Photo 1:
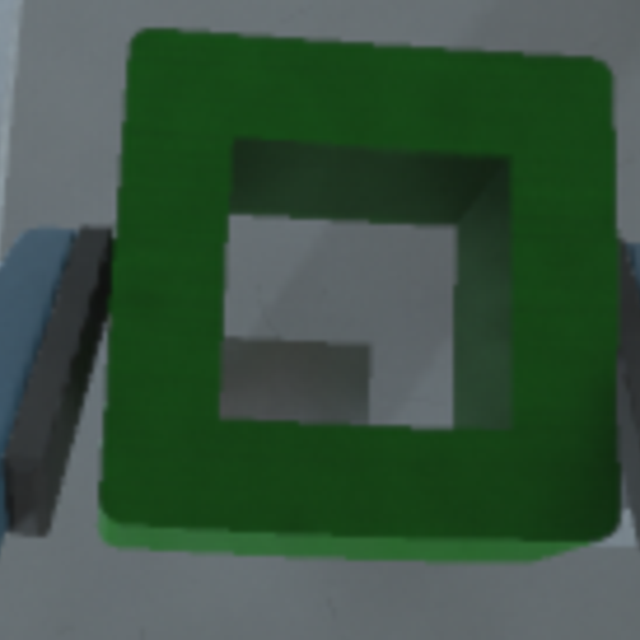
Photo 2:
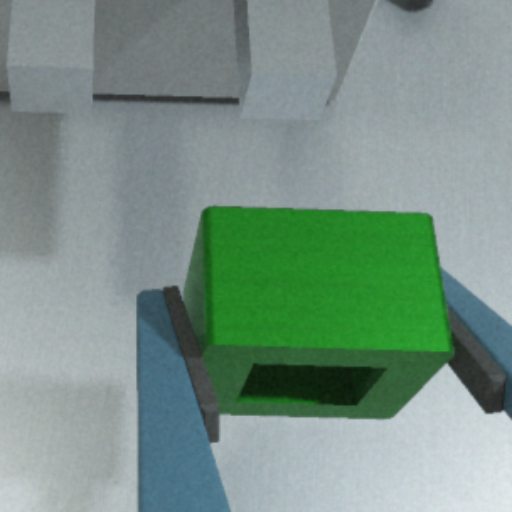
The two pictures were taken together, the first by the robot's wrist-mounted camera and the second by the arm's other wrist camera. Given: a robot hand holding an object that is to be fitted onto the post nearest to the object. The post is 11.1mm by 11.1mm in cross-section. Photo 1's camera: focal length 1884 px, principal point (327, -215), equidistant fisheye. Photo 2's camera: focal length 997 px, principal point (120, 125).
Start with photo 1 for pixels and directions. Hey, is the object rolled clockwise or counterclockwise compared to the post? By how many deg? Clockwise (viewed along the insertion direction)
0.0 degrees
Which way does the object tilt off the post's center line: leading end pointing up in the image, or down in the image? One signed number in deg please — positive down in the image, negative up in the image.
0.0
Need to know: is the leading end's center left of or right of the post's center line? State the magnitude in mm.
right, 0.2 mm
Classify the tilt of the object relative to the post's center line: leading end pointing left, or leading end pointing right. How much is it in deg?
left, 0.4 degrees
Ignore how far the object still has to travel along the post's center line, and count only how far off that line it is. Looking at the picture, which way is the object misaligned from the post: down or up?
Up
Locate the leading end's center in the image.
(330, 340)
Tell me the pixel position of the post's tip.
(291, 416)
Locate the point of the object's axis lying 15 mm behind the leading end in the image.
(366, 288)
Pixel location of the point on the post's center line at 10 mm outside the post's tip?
(306, 394)
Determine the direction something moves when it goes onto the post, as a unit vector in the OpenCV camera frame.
[-0.12, 0.46, 0.88]
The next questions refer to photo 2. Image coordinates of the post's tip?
(286, 97)
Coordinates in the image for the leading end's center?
(297, 255)
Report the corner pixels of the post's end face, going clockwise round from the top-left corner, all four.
(252, 72), (336, 75), (319, 120), (240, 117)
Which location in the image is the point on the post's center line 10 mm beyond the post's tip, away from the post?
(292, 162)
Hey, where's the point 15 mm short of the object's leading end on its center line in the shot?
(307, 375)
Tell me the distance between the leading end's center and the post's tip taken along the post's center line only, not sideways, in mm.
22.4 mm
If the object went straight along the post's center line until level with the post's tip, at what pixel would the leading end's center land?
(284, 102)
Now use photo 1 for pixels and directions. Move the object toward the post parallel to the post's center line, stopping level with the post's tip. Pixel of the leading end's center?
(293, 397)
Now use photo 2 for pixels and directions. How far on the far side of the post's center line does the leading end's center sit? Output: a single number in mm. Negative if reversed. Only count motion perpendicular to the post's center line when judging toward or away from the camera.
1.3
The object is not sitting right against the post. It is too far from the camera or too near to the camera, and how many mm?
Too far from the camera, by 1.3 mm.
